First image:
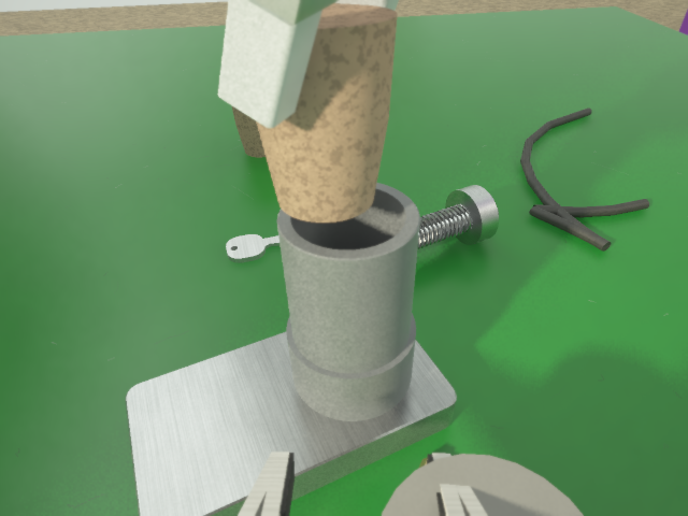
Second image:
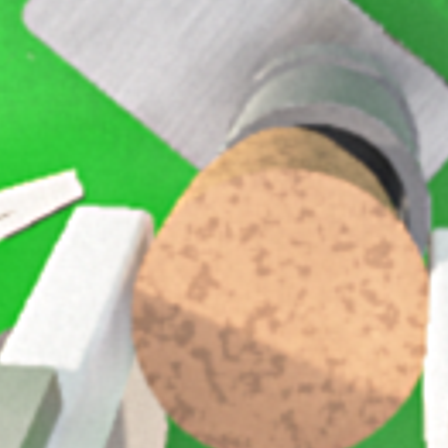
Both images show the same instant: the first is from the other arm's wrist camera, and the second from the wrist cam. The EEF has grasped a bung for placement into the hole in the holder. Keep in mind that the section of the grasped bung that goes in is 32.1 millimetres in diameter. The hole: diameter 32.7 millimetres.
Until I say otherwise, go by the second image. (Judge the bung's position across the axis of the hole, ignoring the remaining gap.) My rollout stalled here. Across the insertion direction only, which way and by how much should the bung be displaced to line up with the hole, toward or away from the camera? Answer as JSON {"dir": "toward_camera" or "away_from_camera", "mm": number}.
{"dir": "away_from_camera", "mm": 4}
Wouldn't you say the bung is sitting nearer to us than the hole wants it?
Yes
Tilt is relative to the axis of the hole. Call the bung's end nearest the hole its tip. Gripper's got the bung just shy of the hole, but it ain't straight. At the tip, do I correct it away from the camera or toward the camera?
Toward
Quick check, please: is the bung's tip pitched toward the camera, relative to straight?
No
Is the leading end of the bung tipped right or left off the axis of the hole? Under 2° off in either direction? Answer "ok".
Left
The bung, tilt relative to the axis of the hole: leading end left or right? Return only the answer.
Left
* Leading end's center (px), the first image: [326, 198]
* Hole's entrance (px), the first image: [348, 214]
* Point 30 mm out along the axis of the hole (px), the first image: [345, 111]
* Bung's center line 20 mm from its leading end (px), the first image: [323, 125]
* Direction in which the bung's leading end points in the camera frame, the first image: [0.02, 0.82, 0.58]
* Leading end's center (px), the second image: [286, 204]
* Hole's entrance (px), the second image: [315, 216]
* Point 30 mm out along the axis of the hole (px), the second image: [307, 286]
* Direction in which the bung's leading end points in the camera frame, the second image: [-0.04, -0.08, 1.00]
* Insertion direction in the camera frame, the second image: [0.02, -0.10, 0.99]
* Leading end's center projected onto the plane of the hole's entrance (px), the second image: [289, 191]
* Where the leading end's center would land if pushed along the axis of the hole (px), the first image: [327, 219]
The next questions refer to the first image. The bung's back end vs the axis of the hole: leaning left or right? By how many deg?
1° right
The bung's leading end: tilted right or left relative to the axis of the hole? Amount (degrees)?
1° left
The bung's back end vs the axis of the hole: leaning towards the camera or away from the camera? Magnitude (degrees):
4° away
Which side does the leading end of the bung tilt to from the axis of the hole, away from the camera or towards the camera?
Towards
